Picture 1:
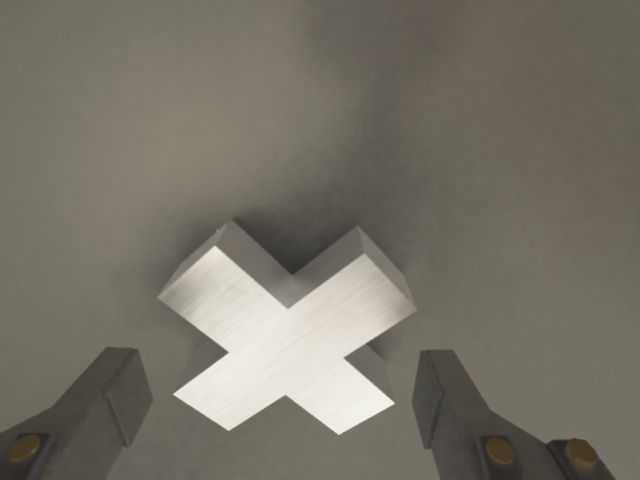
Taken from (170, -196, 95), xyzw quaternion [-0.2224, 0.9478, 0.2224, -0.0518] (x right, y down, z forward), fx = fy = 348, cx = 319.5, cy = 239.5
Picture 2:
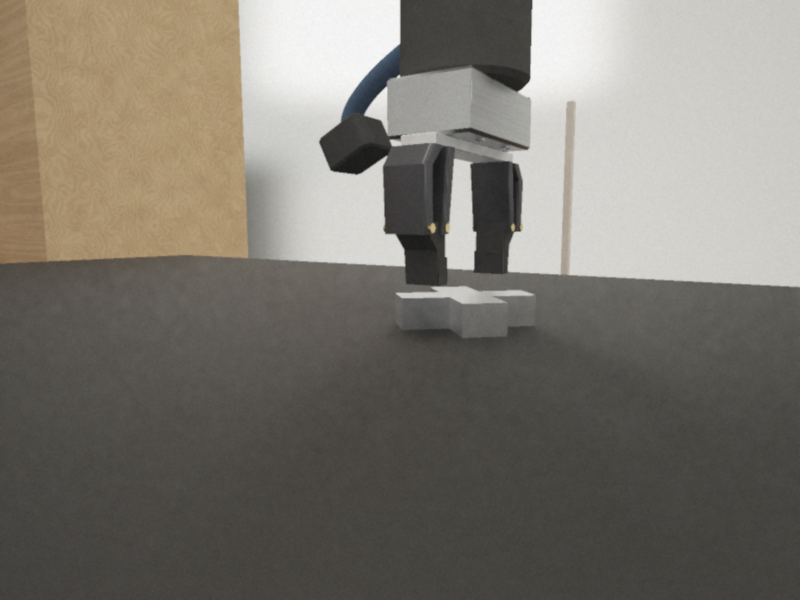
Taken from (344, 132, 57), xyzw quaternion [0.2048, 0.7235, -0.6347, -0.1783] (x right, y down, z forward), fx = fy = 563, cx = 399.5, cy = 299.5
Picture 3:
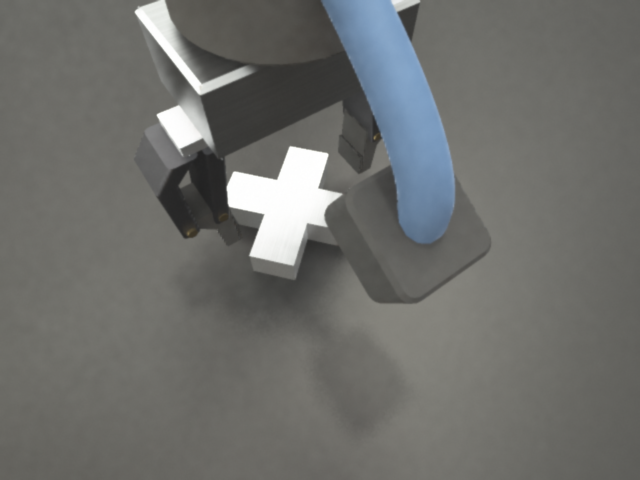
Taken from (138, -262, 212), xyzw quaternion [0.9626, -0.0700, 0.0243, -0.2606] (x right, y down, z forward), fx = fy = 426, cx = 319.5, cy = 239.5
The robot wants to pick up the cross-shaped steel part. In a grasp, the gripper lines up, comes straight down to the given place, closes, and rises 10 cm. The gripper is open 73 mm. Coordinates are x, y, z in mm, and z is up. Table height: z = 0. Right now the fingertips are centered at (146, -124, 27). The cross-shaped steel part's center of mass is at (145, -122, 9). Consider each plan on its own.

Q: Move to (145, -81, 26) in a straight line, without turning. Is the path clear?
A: Yes.

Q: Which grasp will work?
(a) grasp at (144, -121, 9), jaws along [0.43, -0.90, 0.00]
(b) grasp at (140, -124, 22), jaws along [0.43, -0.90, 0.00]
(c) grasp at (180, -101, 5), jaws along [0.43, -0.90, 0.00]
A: (a)

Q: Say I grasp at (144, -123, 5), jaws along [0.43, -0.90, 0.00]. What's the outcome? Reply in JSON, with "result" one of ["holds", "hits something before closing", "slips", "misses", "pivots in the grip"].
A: {"result": "holds"}

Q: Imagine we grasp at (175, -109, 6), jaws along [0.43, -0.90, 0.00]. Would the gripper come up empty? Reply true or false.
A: true

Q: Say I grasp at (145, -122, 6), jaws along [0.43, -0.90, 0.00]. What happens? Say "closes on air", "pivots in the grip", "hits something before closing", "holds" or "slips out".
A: holds

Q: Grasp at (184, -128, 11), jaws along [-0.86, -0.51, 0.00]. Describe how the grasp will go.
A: A finger hits the cross-shaped steel part on the way in.

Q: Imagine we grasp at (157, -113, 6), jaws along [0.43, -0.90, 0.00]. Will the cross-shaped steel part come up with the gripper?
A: No.

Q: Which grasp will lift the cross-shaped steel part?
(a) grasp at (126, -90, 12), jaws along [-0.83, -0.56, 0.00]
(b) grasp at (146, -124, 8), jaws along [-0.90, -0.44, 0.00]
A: (b)
